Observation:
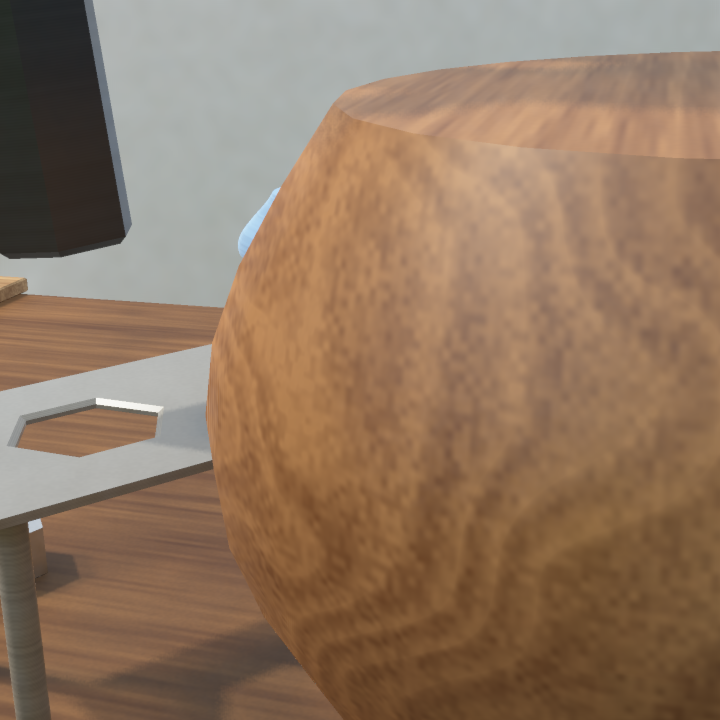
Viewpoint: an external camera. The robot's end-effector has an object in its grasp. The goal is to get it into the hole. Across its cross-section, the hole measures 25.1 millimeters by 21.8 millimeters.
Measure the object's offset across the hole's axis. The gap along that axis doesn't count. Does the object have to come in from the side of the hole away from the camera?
Yes

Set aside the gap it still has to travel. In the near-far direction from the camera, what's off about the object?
It's too far from the camera.

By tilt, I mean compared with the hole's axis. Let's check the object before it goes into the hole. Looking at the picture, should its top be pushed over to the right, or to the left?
Right

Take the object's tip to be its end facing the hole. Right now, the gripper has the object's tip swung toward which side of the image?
Right

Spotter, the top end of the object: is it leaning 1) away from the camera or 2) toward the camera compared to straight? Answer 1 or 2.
1

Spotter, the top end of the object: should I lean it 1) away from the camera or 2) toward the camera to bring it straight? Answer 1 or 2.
2

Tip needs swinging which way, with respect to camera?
Away from the camera.
